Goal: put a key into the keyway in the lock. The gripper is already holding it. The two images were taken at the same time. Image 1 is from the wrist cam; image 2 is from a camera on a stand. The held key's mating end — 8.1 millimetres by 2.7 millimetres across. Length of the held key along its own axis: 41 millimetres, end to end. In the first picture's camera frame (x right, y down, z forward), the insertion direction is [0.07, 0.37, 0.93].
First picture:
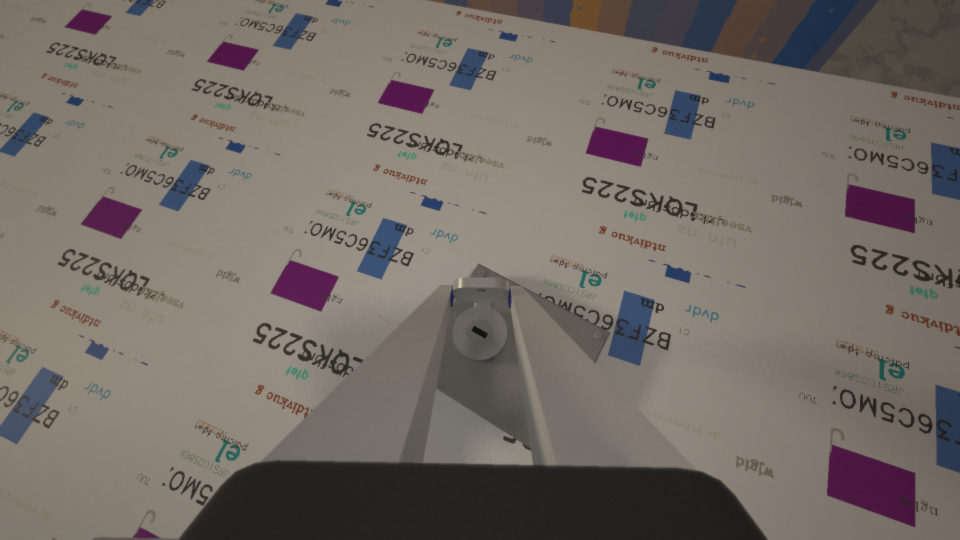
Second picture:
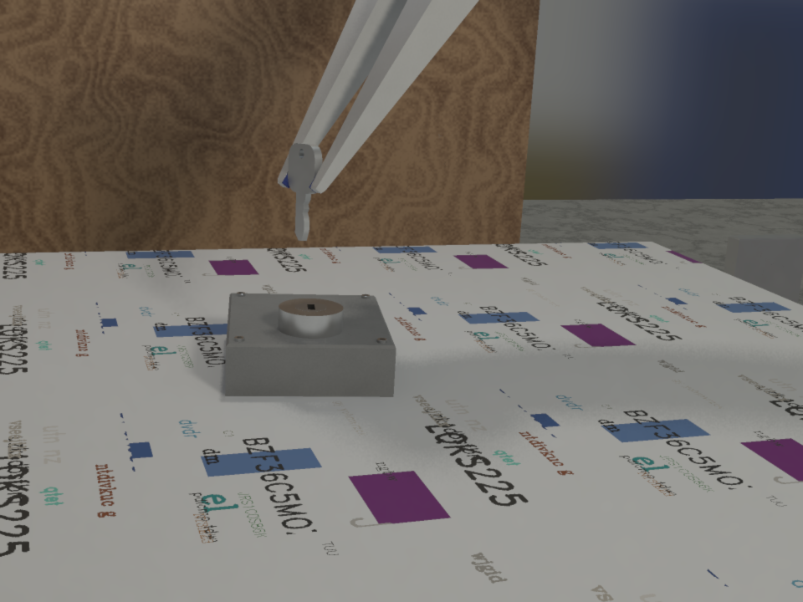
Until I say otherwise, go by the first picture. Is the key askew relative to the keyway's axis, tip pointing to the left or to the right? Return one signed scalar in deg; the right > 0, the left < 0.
-4
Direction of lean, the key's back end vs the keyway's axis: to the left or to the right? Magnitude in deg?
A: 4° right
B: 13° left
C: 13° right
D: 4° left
A
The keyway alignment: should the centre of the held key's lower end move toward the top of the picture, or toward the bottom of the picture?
Down
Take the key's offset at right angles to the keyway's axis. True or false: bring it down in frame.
True
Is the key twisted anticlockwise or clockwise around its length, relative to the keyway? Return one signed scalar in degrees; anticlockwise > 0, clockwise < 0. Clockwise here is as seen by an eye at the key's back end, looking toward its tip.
30
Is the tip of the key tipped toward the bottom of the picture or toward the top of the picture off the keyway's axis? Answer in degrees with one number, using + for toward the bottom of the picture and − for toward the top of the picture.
-3
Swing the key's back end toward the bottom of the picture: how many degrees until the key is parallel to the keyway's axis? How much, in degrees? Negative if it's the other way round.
-3
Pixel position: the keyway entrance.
(479, 332)
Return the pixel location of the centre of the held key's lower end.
(480, 308)
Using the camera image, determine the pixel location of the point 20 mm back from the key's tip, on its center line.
(480, 297)
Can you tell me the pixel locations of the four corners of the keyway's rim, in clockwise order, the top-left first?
(474, 325), (488, 333), (485, 338), (471, 330)
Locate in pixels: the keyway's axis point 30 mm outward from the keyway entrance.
(474, 317)
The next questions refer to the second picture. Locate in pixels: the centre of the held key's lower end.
(302, 240)
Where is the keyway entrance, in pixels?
(311, 306)
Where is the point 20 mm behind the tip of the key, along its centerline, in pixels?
(303, 194)
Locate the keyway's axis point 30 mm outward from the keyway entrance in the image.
(313, 240)
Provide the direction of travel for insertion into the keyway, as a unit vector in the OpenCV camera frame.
[-0.05, 0.96, 0.26]
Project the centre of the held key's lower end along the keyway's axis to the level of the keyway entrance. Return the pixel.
(300, 306)
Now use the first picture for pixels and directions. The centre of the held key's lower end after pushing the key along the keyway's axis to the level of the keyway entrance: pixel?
(484, 324)
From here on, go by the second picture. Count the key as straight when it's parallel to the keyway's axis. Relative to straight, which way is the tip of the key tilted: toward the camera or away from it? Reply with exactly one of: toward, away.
toward
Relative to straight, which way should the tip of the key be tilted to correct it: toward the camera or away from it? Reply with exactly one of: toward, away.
away
